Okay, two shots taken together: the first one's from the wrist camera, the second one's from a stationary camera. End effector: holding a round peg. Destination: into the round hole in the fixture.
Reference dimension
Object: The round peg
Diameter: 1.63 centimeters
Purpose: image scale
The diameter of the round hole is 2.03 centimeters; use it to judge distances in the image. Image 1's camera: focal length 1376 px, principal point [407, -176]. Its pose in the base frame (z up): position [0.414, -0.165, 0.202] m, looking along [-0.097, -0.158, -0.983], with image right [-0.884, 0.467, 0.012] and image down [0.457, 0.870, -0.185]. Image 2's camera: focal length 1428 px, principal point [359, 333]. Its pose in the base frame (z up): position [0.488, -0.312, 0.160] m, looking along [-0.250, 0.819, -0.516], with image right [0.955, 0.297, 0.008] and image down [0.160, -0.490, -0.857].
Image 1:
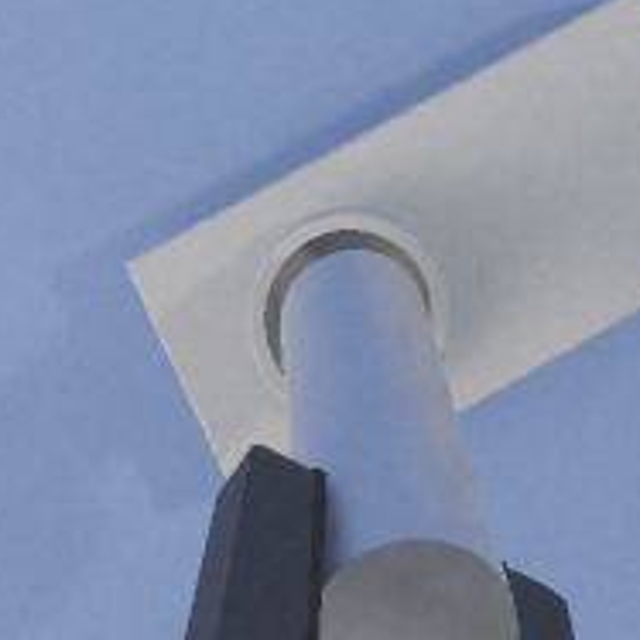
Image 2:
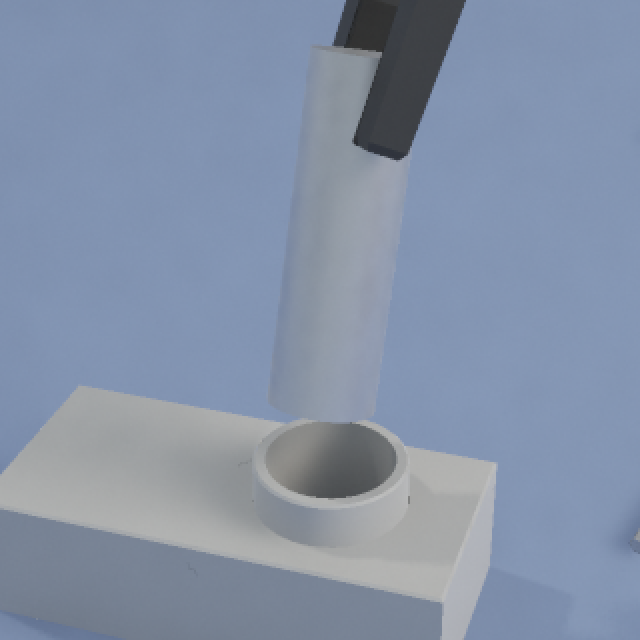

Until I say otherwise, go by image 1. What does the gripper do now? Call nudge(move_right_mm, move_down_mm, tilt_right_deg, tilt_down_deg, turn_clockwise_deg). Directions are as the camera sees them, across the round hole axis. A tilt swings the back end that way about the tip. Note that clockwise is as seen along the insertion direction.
nudge(-0.7, 1.4, -6, -17, 0)
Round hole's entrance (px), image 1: [349, 317]
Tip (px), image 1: [352, 319]
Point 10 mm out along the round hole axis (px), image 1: [346, 332]
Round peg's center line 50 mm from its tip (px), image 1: [407, 620]
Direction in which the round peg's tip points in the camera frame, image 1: [-0.12, -0.11, 0.99]
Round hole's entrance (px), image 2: [331, 458]
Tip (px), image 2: [320, 404]
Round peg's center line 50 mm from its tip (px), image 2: [365, 69]
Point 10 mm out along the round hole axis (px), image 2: [330, 404]
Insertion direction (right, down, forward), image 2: [-0.01, 0.86, 0.52]
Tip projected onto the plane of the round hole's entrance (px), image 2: [321, 459]
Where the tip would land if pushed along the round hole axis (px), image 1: [354, 304]
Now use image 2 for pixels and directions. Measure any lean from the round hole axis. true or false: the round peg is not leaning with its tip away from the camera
true
